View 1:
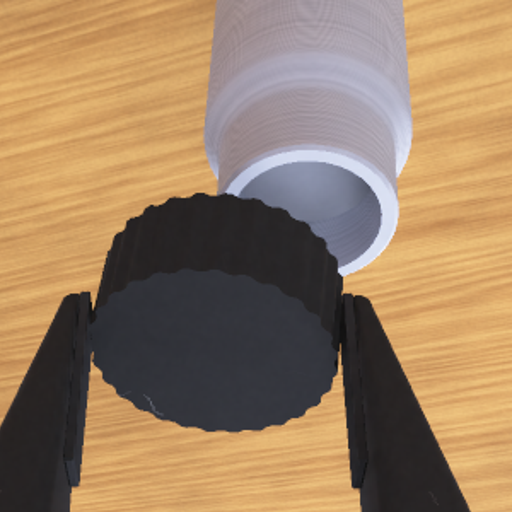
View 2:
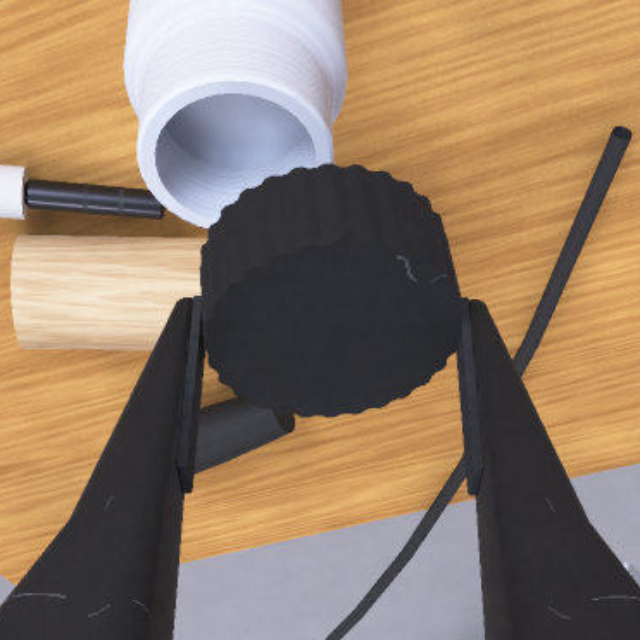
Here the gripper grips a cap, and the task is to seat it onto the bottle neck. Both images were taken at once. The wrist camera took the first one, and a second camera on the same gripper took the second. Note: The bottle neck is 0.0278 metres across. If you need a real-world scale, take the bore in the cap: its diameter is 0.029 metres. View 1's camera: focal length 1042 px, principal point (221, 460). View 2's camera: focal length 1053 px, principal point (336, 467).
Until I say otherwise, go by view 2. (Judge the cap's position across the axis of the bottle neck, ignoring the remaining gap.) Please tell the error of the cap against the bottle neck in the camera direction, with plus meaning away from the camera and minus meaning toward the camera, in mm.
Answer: +3.0 mm
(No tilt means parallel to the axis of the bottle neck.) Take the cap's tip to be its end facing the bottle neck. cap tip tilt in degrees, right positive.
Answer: -3.5
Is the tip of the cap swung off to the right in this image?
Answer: No.
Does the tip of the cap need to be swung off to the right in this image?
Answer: Yes.
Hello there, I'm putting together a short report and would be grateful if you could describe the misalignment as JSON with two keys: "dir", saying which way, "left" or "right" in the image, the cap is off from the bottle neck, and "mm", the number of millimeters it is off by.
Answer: {"dir": "right", "mm": 11.8}
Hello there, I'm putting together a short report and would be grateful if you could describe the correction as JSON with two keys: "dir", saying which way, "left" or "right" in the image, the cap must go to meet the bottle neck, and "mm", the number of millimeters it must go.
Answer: {"dir": "left", "mm": 11.8}
